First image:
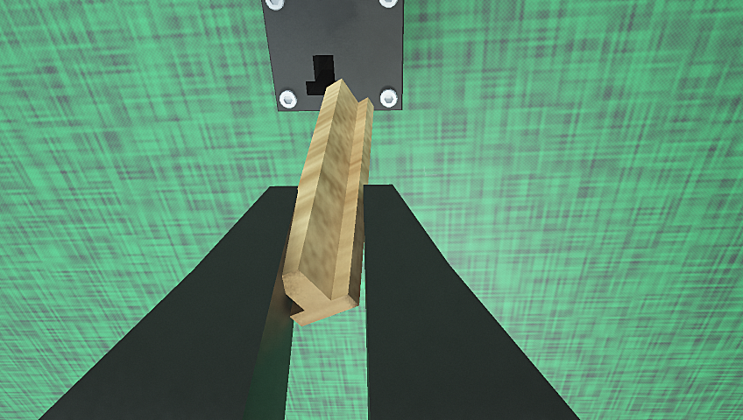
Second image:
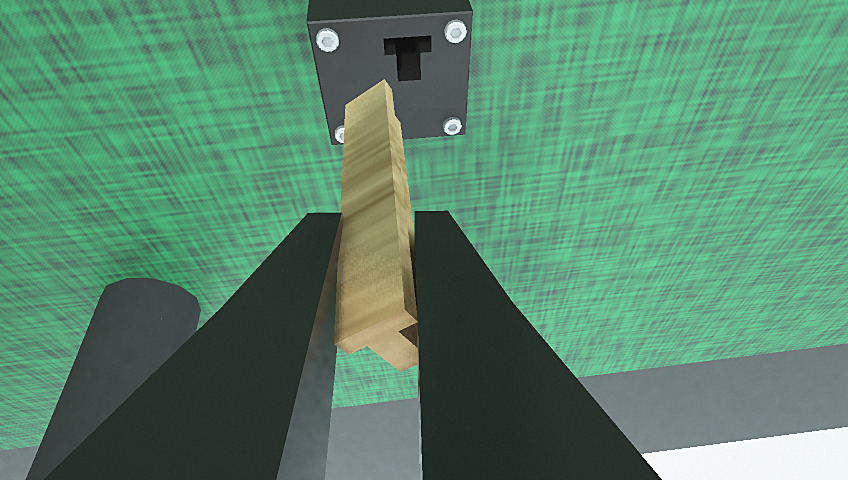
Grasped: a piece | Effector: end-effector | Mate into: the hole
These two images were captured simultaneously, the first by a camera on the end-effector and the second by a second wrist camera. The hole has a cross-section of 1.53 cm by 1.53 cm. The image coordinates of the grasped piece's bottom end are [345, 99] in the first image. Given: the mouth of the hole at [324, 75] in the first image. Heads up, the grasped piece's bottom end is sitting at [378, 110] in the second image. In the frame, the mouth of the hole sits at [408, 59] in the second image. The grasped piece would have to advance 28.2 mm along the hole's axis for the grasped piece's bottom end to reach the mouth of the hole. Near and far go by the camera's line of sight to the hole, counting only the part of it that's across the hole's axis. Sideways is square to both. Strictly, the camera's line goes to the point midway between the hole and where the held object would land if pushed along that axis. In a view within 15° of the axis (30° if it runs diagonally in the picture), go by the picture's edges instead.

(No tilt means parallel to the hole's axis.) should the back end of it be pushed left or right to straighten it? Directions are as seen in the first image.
left
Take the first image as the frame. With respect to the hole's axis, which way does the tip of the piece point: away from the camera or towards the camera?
towards
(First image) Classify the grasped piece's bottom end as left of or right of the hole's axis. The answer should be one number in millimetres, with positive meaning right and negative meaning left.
10
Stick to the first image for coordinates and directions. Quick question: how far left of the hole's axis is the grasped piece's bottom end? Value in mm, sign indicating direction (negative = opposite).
-10
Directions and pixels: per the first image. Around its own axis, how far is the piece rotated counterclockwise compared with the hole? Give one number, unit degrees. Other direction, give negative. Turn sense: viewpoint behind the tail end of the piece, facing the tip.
30
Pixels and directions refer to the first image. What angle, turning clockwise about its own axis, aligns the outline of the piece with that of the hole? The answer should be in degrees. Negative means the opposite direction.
30
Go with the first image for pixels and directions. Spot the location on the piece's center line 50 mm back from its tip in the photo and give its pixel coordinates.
[328, 190]
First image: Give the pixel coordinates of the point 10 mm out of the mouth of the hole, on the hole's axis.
[320, 82]
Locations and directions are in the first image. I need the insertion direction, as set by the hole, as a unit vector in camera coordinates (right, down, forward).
[0.05, -0.53, 0.84]
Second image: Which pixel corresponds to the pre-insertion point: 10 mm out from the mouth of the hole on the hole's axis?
[411, 75]
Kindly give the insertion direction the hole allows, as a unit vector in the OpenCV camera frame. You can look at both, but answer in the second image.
[-0.11, -0.76, 0.64]
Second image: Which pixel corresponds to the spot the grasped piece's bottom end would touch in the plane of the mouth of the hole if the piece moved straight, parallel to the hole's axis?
[374, 60]
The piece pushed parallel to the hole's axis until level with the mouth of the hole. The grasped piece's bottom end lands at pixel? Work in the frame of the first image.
[352, 77]
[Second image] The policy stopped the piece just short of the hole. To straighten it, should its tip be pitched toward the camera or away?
Its tip should be pitched toward the camera.
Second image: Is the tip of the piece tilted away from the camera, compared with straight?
Yes
